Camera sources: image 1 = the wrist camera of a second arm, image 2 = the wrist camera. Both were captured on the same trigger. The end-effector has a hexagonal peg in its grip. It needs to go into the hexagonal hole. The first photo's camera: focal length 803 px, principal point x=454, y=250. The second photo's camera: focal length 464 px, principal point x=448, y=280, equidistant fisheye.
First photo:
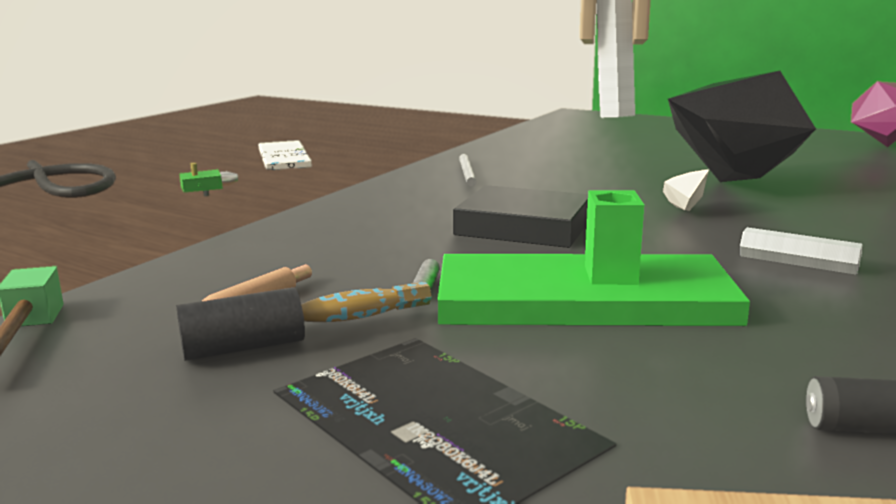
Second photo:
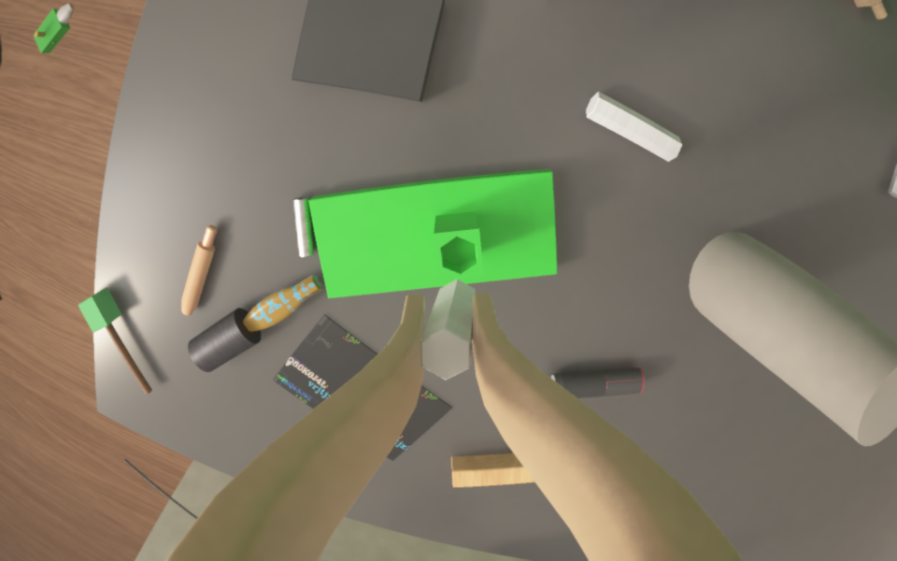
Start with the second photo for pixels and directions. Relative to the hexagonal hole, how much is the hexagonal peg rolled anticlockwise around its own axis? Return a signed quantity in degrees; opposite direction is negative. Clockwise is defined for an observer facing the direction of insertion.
-6
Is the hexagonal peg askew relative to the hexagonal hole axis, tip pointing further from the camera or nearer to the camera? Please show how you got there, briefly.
Tip at x=457, y=298
30 mm back along its center line: x=450, y=330
If it were straight, that would be at x=460, y=342
The difference has a component of 12.2 px nearer to the camera
At about 3.38 px/mm, that's 12.2 / 3.38 = 3.6 mm
Its rear end leans asin(3.6 / 30) = 7° that way, so its tip points further from the camera
Final answer: further
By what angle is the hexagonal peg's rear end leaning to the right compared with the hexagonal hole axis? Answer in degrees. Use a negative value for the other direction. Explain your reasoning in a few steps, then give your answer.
Tip at x=457, y=298
30 mm back along its center line: x=450, y=330
If it were straight, that would be at x=460, y=342
The difference has a component of 8.8 px to the left
At about 3.83 px/mm, that's 8.8 / 3.83 = 2.3 mm
Its rear end leans asin(2.3 / 30) = 4° that way, so its tip points to the right
Final answer: -4
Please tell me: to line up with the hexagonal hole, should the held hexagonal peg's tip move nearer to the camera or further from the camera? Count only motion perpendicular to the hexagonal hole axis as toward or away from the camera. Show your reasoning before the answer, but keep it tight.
The second photo: tip at x=457, y=298, hexagonal hole at x=459, y=255
The first photo: tip at x=617, y=116, hexagonal hole at x=615, y=197
Let g be the gap along the axis, d the offset away from the second photo's camera, and s the offset to the right in the second photo
s ≈ -1.5 mm
In the second photo it looks 13.6 mm out along the axis: 0.31 g + 0.95 d + 0.01 s = 13.6
In the first photo it looks 27.8 mm out along the axis: 0.96 g - 0.26 d + 0.04 s = 27.8
Solving: g = 30.2 mm, d = 4.5 mm
Final answer: nearer
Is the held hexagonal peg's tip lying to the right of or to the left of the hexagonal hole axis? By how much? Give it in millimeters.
1.5 mm left
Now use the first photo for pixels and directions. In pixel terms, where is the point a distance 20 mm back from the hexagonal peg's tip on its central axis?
x=615, y=57
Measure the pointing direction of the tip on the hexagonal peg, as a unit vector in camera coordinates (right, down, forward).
[0.08, 0.97, 0.21]
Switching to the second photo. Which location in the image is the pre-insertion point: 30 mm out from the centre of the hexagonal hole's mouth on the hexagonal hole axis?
x=461, y=284
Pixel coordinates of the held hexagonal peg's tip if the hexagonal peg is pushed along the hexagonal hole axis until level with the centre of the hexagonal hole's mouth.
x=455, y=267
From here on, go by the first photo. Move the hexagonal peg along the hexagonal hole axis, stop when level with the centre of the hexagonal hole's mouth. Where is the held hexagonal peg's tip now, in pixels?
x=612, y=200
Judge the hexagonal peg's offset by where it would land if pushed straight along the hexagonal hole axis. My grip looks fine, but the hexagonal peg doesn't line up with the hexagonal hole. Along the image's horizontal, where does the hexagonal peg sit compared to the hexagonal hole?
To the left of it.
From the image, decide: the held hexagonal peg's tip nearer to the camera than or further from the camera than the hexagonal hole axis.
nearer
